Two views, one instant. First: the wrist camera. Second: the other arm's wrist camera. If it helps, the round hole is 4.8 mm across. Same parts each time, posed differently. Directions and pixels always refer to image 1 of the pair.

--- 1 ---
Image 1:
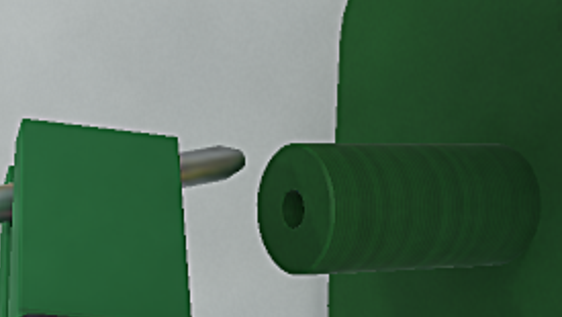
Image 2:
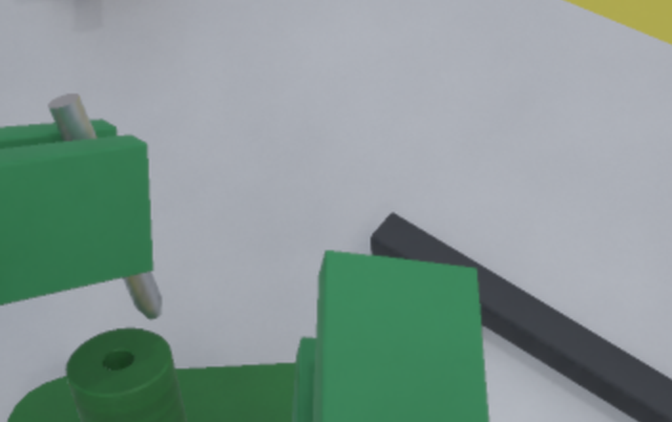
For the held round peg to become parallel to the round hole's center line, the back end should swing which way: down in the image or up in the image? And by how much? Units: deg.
9.1 degrees up
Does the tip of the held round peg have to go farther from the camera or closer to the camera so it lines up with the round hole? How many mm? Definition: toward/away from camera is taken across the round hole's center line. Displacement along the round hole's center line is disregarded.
4 mm closer
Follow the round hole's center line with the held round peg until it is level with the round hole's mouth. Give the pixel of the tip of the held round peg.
x=275, y=159

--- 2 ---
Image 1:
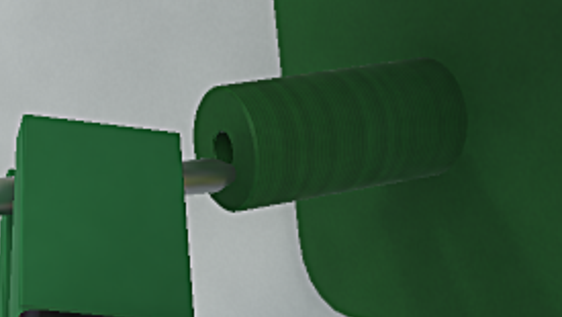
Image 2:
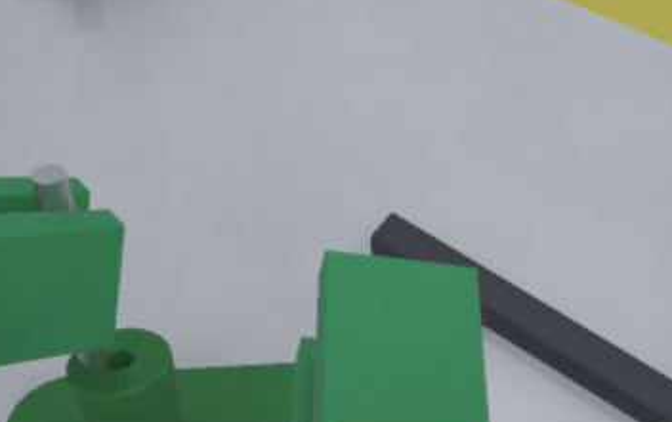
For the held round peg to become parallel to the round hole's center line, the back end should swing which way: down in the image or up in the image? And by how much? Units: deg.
3.4 degrees down
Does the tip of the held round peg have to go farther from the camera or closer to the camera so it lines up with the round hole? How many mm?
2 mm farther
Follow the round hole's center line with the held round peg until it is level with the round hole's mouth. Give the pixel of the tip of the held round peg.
x=232, y=173

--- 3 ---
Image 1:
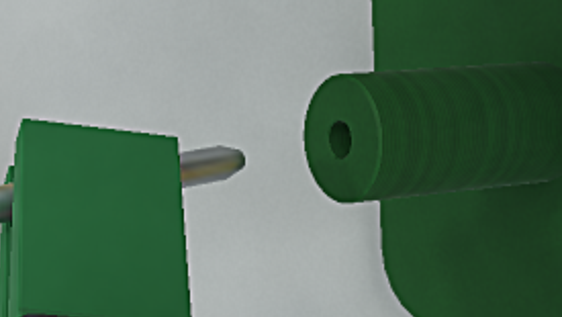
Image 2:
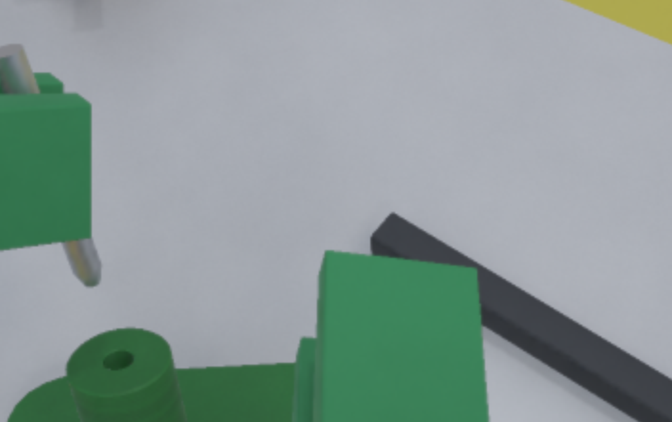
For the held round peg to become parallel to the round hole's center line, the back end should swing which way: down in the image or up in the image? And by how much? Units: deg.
4.9 degrees up
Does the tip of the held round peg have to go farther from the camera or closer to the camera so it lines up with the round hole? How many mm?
2 mm closer
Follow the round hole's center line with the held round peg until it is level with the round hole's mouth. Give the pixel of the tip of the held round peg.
x=328, y=151
